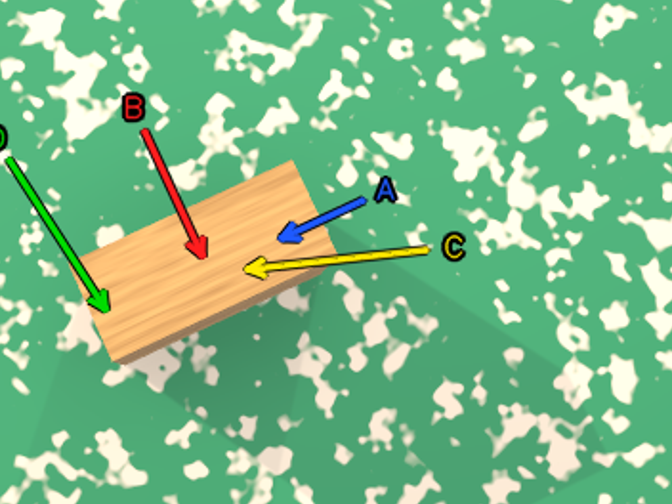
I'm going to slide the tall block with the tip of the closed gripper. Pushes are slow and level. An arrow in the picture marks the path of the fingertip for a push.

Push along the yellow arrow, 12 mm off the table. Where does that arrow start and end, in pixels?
From (426, 250) to (248, 269)

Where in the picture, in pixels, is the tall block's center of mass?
(203, 269)

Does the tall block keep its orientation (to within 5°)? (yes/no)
yes
